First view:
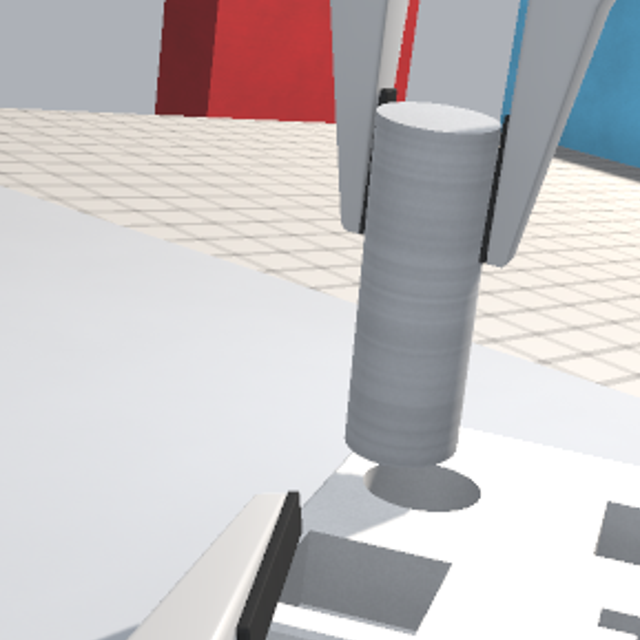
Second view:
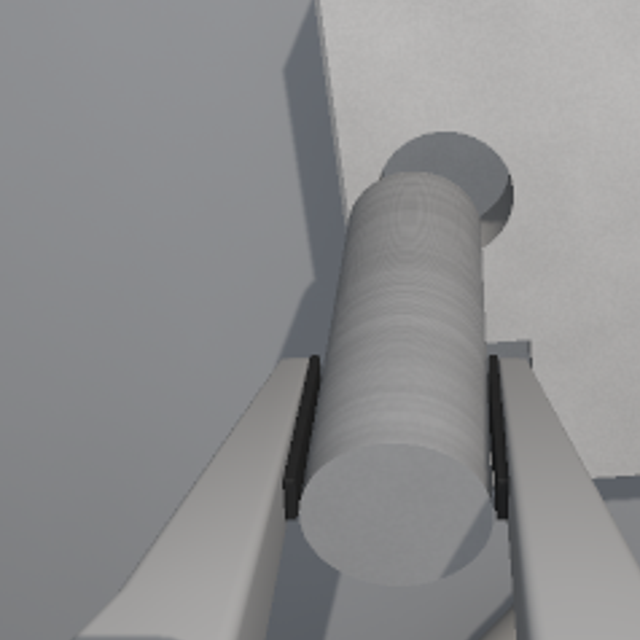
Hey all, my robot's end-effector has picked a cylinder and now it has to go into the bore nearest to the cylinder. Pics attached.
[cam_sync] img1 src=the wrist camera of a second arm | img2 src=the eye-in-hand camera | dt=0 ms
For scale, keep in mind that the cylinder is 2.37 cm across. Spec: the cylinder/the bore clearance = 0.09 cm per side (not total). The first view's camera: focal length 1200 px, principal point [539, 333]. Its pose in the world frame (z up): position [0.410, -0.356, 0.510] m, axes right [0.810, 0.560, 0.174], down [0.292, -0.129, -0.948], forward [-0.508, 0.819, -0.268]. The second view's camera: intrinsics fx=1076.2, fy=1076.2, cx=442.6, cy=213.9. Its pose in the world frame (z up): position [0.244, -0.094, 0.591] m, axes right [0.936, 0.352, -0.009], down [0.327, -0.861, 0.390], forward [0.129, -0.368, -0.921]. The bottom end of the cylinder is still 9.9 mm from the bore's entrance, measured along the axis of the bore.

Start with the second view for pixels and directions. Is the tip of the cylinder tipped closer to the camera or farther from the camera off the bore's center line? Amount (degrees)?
6 degrees closer
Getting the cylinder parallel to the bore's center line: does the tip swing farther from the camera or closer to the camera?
farther
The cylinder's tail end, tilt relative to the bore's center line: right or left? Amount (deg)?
0 degrees
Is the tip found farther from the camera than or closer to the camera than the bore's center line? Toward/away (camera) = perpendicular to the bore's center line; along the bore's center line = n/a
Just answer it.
farther
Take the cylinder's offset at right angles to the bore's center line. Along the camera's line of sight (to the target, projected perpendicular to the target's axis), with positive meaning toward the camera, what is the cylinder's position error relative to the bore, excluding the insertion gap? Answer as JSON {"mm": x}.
{"mm": -2.8}
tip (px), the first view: [401, 440]
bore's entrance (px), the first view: [422, 485]
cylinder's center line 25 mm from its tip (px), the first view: [414, 331]
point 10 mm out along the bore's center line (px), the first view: [429, 442]
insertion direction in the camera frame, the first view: [-0.17, 0.95, 0.27]
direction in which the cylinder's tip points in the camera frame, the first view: [-0.15, 0.92, 0.37]
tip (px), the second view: [414, 230]
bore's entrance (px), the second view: [445, 196]
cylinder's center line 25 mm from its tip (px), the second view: [409, 310]
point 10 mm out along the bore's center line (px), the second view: [445, 217]
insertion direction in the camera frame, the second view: [0.01, -0.39, 0.92]
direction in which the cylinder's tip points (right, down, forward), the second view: [0.01, -0.49, 0.87]
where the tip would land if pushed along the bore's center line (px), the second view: [416, 209]
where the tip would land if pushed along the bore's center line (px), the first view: [394, 483]
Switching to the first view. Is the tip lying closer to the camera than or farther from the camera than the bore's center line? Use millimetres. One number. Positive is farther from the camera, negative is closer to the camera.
-0.9
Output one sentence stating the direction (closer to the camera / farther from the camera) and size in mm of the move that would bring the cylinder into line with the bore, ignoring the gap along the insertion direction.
Move it 0.9 mm farther from the camera.
